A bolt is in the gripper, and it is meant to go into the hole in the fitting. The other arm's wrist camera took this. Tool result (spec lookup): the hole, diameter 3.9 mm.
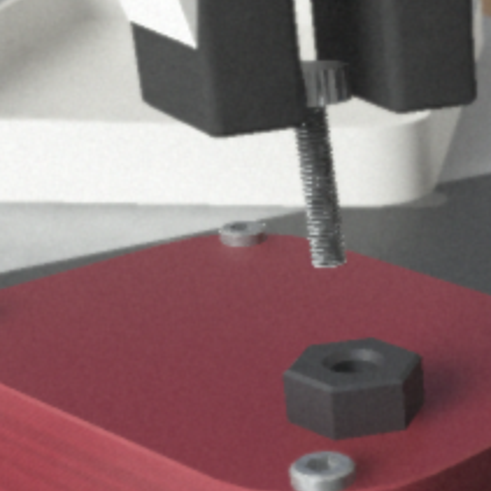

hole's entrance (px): [353, 360]
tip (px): [329, 263]
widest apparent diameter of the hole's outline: 46 px
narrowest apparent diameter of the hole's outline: 17 px
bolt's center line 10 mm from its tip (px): [314, 146]
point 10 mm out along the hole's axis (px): [344, 250]
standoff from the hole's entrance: 7.9 mm
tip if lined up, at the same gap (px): [346, 274]
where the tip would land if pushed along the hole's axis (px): [337, 349]
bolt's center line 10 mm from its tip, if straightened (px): [320, 148]
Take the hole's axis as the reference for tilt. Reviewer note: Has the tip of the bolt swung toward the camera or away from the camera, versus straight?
The tip has swung 5° toward the camera.
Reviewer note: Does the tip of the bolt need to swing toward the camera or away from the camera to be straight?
The tip needs to swing 5° away from the camera.
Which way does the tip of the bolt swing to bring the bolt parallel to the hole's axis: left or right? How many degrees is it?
3 degrees left
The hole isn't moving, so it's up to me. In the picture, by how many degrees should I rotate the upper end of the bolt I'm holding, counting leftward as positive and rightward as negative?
-3°
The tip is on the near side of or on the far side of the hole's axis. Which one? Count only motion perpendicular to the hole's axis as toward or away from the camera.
far side
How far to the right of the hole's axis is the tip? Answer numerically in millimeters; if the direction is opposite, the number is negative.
-1.2
